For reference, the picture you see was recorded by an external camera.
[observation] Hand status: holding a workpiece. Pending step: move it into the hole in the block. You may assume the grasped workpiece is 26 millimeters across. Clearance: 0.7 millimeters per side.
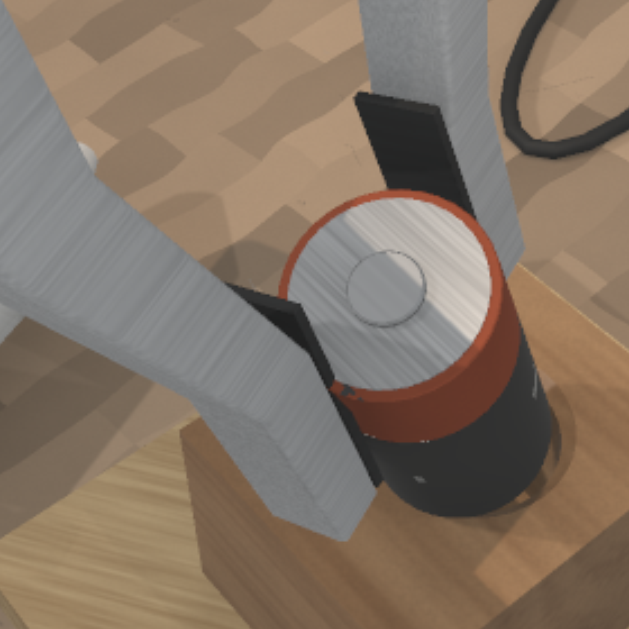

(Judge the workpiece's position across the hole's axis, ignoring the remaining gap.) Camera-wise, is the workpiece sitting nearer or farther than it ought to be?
nearer
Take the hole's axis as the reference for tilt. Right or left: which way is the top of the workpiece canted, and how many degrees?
Left, 10 degrees
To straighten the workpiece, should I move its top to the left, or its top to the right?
Top to the right
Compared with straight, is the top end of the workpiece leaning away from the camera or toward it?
Toward
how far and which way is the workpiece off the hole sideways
1.3 mm left
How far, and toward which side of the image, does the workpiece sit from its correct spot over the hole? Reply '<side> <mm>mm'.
left 1.3mm
